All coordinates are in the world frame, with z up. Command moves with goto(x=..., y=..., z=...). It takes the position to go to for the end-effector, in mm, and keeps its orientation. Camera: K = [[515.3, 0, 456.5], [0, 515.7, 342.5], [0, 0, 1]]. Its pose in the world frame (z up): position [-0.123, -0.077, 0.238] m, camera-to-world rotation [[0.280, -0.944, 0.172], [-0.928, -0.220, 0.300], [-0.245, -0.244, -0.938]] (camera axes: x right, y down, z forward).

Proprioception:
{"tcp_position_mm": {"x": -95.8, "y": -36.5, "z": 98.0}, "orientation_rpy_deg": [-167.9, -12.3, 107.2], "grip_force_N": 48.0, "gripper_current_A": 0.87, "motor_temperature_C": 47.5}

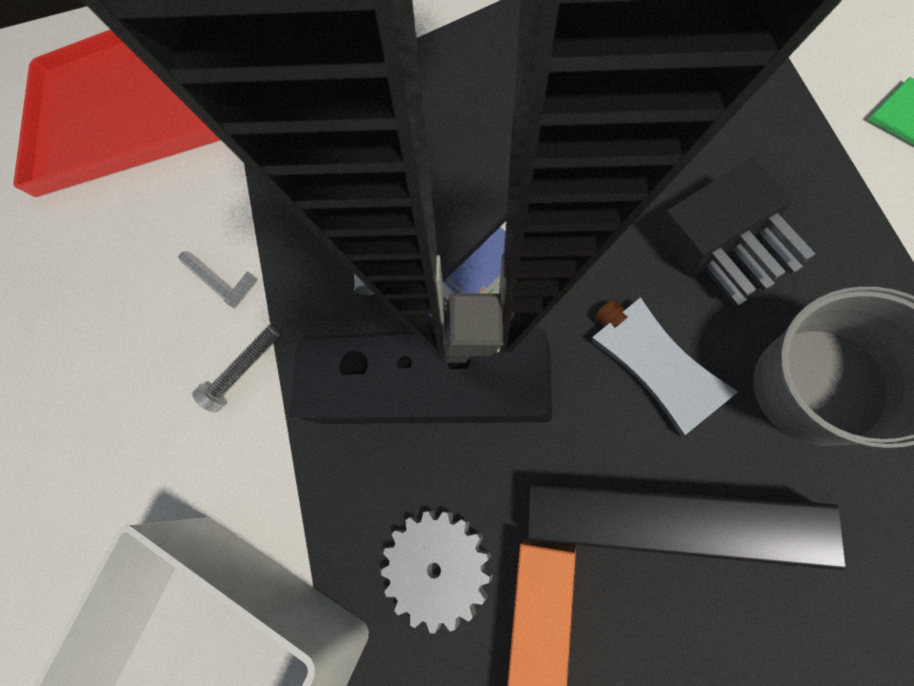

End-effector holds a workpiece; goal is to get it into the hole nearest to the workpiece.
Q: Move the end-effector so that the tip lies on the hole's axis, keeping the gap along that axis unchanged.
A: goto(x=-96.2, y=-34.9, z=98.0)
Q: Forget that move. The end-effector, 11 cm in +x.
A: goto(x=14.2, y=-36.5, z=98.0)
